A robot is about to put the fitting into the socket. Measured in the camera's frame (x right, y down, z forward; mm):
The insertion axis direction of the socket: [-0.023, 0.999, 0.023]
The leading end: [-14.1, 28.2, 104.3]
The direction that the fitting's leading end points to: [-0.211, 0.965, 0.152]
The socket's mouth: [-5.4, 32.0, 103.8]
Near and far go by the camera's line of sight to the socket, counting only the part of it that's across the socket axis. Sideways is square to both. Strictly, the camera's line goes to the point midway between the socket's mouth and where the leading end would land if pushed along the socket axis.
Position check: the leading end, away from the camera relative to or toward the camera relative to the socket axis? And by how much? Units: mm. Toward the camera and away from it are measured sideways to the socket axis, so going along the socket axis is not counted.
Away, 1.3 mm
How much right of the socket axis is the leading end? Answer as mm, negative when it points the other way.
-8.6
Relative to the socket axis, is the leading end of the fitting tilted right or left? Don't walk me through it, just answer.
Left
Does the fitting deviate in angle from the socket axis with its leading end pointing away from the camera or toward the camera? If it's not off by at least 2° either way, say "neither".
Away
